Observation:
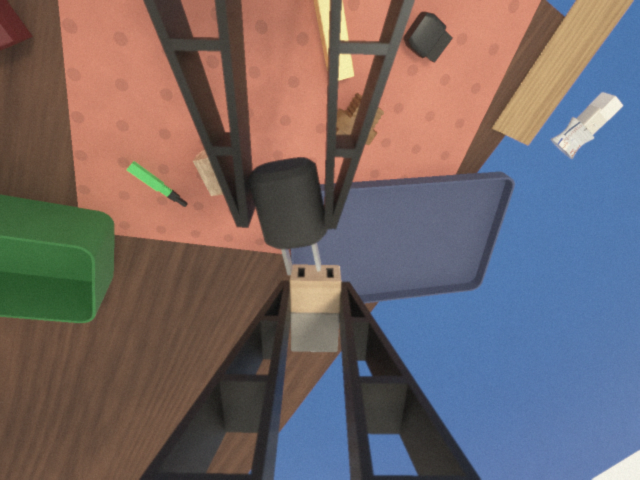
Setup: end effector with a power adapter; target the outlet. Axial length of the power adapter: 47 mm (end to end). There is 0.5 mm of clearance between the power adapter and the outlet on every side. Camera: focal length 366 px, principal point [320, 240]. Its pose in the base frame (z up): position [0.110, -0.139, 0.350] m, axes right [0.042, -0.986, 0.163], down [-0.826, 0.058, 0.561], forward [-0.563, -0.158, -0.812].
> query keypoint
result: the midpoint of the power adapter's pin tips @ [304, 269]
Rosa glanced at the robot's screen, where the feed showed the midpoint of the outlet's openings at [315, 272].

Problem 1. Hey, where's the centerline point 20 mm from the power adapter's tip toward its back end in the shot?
[295, 228]
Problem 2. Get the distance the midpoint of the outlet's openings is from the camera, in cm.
16.3 cm
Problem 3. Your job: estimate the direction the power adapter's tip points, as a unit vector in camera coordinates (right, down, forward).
[0.17, 0.88, 0.44]
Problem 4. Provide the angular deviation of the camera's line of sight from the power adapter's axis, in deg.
60 deg
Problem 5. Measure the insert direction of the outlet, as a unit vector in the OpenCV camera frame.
[-0.02, 0.89, 0.45]
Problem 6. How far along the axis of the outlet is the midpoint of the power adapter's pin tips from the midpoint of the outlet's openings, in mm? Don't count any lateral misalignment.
3 mm
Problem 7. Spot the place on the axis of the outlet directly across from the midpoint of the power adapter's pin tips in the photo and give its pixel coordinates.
[315, 266]
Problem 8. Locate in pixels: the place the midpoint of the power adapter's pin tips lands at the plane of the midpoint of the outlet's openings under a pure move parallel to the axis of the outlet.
[304, 276]
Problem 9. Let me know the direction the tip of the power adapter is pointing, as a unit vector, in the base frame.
[-0.97, -0.19, 0.16]
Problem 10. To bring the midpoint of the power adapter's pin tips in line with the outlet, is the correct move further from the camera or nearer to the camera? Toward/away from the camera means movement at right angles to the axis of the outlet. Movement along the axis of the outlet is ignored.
further
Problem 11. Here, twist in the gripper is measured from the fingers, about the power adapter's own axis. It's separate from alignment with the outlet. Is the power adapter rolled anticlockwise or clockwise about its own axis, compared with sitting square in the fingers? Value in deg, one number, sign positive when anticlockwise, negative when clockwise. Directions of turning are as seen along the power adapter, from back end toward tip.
-3
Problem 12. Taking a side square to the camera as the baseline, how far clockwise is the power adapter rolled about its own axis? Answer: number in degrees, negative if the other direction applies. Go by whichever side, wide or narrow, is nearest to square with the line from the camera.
11
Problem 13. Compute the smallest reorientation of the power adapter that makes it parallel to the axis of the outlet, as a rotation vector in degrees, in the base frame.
[-1, -2, -11]
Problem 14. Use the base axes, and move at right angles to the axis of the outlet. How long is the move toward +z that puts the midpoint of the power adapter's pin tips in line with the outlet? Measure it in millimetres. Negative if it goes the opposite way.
-2
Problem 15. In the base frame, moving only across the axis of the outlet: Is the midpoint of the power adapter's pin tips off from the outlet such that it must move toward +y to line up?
no
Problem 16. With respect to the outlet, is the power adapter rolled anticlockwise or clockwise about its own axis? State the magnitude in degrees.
clockwise, 3 deg
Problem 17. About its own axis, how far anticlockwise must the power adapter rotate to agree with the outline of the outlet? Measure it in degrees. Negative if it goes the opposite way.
3
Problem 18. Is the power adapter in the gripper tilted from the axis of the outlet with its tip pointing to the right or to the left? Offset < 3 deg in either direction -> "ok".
right
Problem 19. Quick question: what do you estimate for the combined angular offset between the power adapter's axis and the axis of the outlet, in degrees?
11 deg
